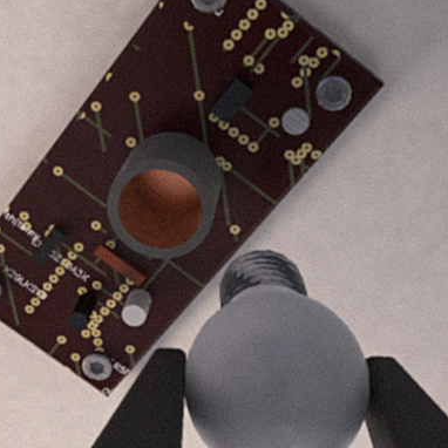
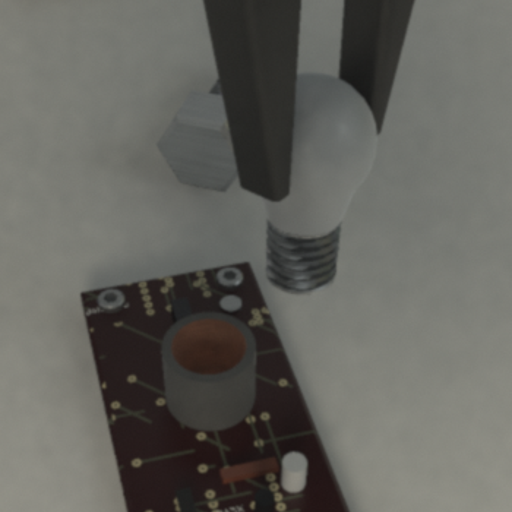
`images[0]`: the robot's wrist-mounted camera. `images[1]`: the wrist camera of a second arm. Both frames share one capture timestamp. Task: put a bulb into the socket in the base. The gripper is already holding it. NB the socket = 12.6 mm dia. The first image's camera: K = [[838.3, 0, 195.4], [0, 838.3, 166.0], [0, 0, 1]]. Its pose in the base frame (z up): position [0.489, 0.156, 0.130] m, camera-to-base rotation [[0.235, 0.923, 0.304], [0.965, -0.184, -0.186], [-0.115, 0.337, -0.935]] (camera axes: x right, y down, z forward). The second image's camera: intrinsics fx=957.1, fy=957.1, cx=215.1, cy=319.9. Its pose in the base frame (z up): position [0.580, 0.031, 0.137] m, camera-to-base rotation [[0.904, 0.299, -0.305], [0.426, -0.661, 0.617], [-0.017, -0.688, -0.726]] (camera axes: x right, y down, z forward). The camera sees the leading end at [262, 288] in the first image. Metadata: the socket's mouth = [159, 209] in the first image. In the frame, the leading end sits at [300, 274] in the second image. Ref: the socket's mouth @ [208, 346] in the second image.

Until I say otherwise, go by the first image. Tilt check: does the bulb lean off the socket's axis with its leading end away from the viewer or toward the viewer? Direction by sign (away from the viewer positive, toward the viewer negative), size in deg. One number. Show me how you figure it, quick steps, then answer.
Leading end at [262, 288]
30 mm back along its center line: [279, 409]
If it were straight, that would be at [250, 424]
The difference has a component of 20.5 px toward the viewer
At about 8.09 px/mm, that's 20.5 / 8.09 = 2.5 mm
Its tail end leans asin(2.5 / 30) = 5° that way, so its leading end points away from the viewer
So: 5
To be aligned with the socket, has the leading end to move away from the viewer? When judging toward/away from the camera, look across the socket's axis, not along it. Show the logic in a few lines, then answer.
The first image: leading end at [262, 288], socket at [159, 209]
The second image: leading end at [300, 274], socket at [208, 346]
Let g be the gap along the axis, d the offset away from the first image's camera, and s the offset to the right in the first image
s ≈ 16.7 mm
In the first image it looks 4.8 mm out along the axis: 0.41 g + 0.9 d - 0.15 s = 4.8
In the second image it looks 11.4 mm out along the axis: 0.67 g - 0.59 d + 0.46 s = 11.4
Solving: g = 9.1 mm, d = 4.0 mm
So: no
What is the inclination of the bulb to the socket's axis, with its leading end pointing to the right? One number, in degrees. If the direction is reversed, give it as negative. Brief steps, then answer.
Leading end at [262, 288]
30 mm back along its center line: [279, 409]
If it were straight, that would be at [250, 424]
The difference has a component of 24.2 px to the right
At about 9.67 px/mm, that's 24.2 / 9.67 = 2.5 mm
Its tail end leans asin(2.5 / 30) = 5° that way, so its leading end points to the left
So: -5
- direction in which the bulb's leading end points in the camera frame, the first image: [0.02, -0.28, 0.96]
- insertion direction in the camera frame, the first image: [0.12, -0.34, 0.93]
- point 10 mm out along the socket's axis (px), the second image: [207, 304]
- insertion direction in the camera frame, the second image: [0.02, 0.69, 0.73]
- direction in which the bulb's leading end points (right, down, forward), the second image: [0.01, 0.77, 0.64]
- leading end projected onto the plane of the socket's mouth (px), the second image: [298, 312]
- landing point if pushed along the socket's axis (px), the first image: [264, 259]
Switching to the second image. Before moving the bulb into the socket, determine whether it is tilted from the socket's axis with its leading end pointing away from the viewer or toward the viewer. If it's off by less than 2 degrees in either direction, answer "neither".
toward
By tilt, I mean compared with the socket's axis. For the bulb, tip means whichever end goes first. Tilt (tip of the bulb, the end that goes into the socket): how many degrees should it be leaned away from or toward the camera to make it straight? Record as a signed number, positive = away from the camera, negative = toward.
7°
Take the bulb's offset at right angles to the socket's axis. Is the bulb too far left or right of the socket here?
right
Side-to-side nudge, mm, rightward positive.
-15.1 mm
